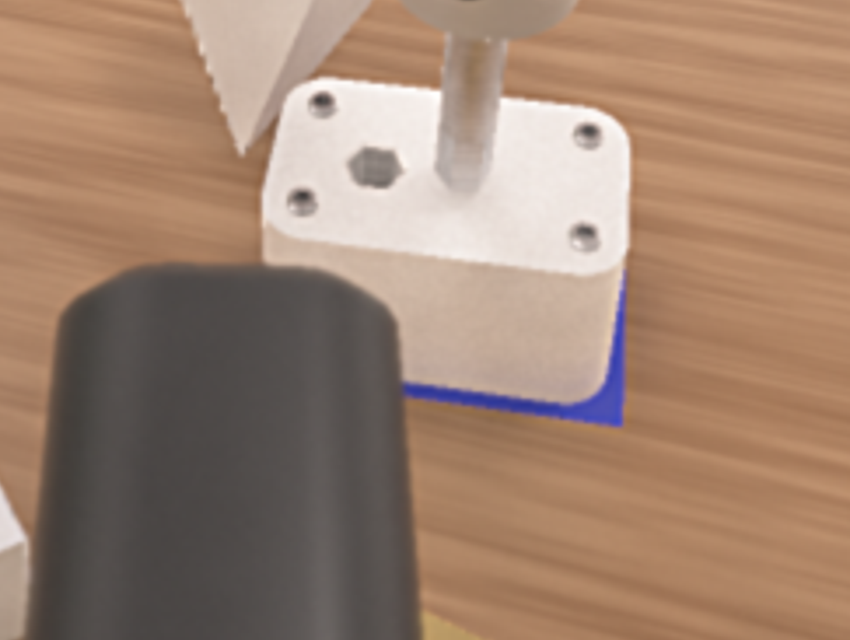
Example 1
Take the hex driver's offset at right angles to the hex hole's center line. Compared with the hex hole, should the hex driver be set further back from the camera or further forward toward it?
Further back

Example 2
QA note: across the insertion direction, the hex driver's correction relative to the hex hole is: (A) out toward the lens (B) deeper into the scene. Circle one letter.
B

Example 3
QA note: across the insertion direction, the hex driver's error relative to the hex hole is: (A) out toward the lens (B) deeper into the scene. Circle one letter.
A

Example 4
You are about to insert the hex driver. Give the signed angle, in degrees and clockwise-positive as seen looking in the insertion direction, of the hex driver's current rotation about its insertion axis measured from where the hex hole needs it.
-9°

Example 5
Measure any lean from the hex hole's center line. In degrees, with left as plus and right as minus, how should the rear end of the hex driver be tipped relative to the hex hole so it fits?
+2°

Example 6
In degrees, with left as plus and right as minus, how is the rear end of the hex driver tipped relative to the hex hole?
-2°

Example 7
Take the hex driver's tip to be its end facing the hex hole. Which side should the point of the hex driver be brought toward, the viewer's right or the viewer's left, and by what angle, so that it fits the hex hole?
The viewer's right, 2°

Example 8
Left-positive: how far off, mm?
-12 mm

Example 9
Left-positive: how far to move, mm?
12 mm
